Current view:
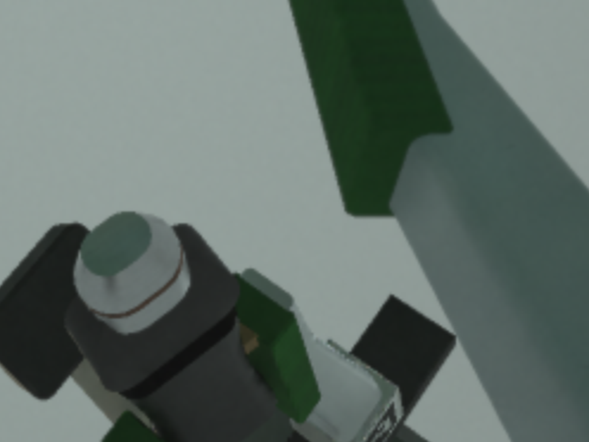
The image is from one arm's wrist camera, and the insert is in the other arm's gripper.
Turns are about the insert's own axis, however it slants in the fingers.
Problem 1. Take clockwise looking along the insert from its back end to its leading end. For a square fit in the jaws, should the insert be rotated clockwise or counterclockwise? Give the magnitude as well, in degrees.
15 degrees clockwise
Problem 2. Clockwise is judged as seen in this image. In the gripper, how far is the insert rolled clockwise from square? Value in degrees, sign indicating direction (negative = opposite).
+15
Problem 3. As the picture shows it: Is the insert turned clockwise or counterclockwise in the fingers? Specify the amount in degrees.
15 degrees clockwise
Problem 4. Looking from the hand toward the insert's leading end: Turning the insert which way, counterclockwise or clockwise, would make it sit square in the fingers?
Clockwise
